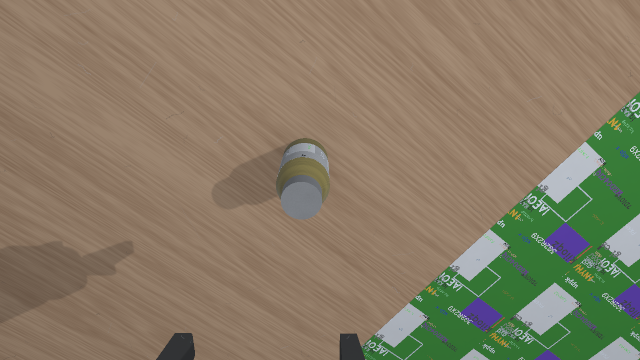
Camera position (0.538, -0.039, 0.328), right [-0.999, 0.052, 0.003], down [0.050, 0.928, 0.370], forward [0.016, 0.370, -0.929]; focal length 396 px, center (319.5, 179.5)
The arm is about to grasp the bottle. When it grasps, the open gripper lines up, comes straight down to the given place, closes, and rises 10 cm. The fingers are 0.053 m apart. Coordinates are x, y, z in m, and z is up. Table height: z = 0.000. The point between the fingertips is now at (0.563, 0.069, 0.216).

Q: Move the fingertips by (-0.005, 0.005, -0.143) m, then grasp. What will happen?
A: It's held firmly, and lifts cleanly.

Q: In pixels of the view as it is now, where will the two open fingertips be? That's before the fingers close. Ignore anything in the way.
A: (260, 194) and (336, 195)
